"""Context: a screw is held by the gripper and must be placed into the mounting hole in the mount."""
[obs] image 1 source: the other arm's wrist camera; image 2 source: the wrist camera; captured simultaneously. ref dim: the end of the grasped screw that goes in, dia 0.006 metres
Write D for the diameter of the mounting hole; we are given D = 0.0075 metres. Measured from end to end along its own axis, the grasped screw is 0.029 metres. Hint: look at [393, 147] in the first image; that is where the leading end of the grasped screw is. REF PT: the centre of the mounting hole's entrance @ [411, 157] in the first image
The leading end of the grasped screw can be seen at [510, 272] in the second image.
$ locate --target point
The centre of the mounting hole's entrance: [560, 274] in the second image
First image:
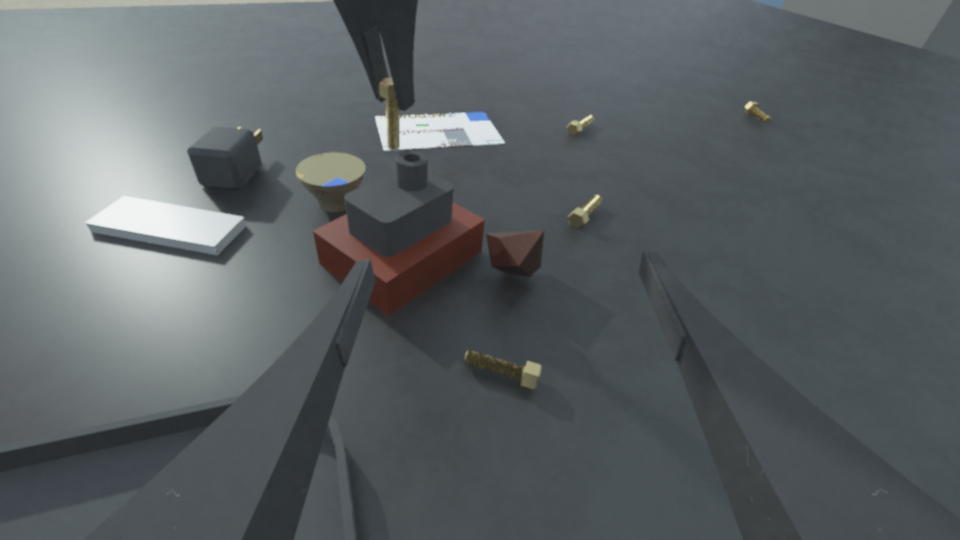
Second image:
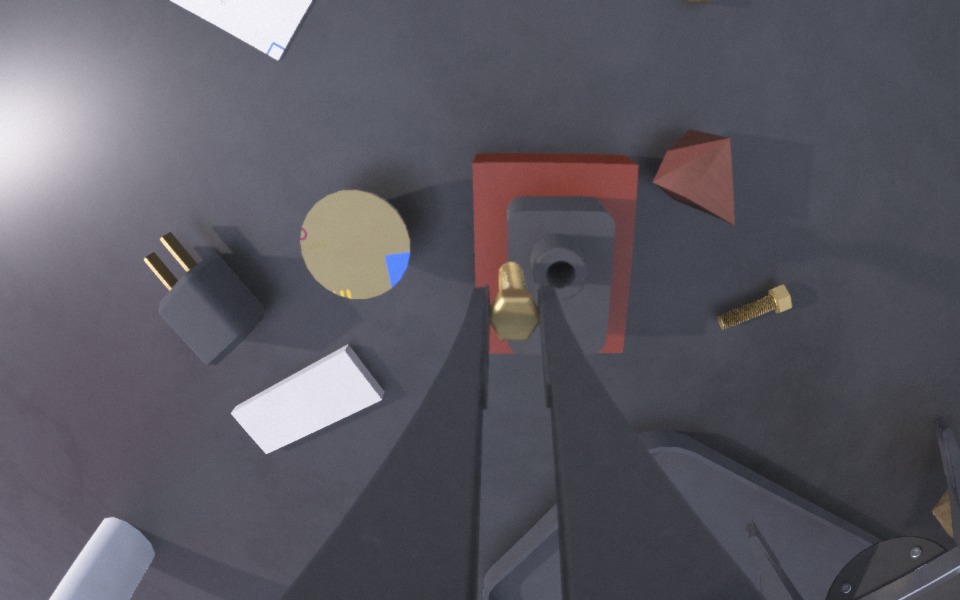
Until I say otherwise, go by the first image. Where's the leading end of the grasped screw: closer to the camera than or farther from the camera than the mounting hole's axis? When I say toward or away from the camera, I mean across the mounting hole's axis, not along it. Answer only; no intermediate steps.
Farther
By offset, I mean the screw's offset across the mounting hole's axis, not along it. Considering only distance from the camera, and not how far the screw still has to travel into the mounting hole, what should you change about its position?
Move it closer to the camera
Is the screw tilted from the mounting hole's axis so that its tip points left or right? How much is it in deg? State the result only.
Left, 2°
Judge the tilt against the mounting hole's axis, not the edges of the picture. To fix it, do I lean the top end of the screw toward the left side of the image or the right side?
Left side
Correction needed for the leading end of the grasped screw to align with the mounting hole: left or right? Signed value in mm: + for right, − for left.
8
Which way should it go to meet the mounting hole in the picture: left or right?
Right
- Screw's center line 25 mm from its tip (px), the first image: [392, 91]
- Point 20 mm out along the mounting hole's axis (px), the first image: [410, 113]
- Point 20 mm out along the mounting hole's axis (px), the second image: [569, 307]
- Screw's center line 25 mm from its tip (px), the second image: [514, 312]
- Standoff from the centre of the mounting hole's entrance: 0 mm
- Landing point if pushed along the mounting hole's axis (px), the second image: [510, 272]
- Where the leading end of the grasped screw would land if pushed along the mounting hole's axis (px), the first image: [393, 147]
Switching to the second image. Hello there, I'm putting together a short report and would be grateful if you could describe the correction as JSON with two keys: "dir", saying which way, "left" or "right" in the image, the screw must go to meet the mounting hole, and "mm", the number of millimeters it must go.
{"dir": "right", "mm": 12}
